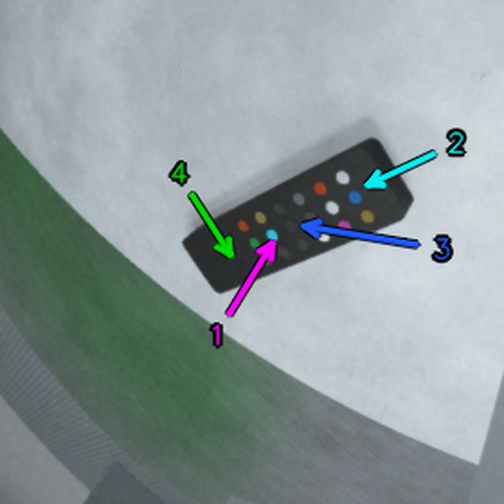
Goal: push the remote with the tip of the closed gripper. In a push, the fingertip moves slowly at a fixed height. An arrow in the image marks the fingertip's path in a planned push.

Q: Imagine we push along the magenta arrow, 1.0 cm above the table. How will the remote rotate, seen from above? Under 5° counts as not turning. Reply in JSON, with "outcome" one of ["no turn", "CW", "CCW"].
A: {"outcome": "CW"}
